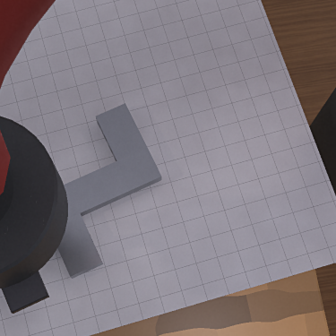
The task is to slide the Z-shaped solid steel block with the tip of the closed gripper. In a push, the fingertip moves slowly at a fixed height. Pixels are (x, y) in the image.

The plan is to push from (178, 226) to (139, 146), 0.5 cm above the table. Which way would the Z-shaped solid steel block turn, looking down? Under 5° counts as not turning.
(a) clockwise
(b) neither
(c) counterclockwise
c

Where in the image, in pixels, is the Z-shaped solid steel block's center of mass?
(99, 188)

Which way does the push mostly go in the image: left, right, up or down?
up
